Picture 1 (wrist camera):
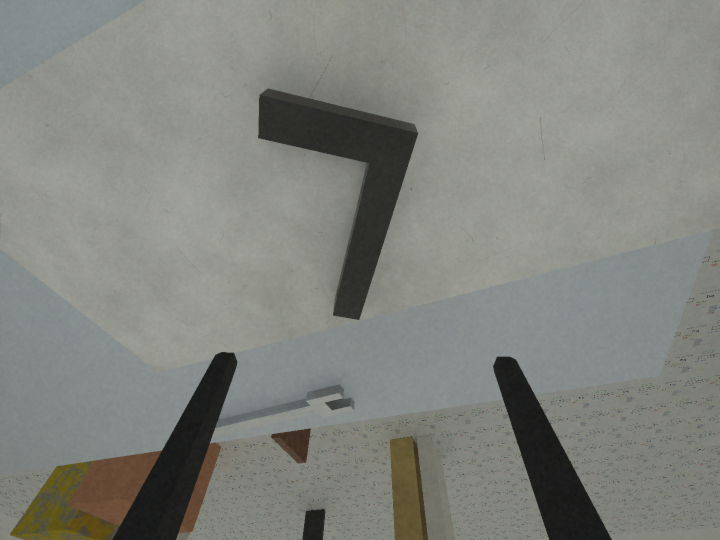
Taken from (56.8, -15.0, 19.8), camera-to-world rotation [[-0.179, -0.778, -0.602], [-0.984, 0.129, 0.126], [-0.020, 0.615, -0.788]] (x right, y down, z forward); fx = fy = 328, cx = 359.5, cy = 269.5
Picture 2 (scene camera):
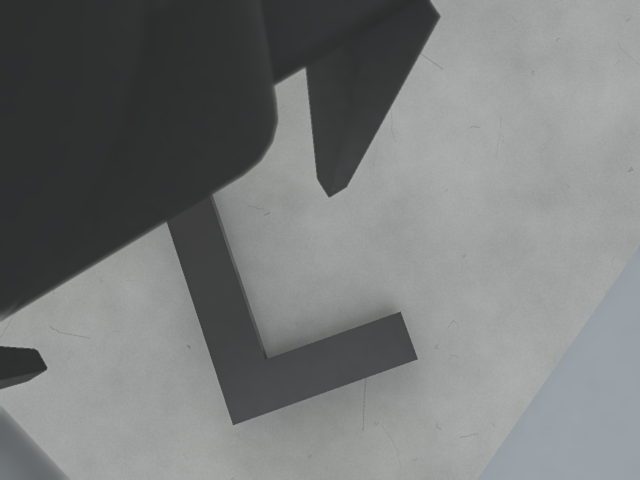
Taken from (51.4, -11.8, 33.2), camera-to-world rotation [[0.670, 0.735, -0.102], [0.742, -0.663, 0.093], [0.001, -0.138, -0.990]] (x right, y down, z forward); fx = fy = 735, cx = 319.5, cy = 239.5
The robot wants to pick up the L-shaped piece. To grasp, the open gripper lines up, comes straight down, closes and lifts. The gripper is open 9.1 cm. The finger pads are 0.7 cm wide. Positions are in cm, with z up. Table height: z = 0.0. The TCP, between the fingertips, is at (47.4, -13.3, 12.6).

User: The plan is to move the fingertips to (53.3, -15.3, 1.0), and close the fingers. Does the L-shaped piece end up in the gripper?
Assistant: No.
